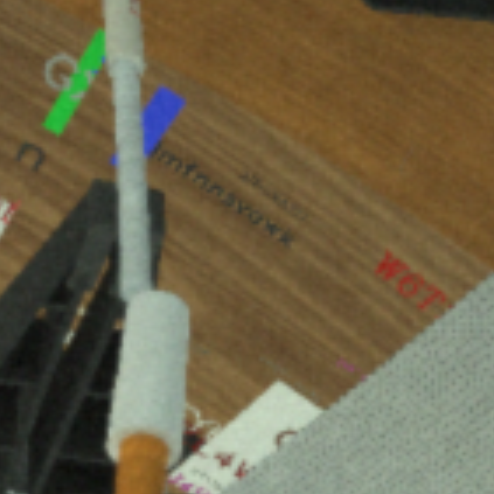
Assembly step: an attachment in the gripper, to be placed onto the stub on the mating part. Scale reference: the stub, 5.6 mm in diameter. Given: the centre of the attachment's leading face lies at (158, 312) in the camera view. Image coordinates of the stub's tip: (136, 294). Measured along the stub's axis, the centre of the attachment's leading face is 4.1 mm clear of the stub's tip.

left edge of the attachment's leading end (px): (126, 311)
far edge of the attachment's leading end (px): (158, 335)
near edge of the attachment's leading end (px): (158, 289)
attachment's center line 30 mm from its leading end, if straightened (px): (163, 462)
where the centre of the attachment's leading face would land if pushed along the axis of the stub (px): (157, 294)
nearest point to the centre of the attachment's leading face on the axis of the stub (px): (137, 312)
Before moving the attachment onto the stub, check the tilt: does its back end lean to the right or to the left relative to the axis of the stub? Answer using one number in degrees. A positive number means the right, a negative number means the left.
-5.7
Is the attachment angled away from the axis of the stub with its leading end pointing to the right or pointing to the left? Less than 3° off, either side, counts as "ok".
right
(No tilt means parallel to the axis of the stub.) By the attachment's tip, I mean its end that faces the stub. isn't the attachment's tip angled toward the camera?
no
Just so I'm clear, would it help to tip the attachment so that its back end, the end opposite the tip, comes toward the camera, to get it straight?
No
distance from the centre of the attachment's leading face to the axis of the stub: 3.7 mm
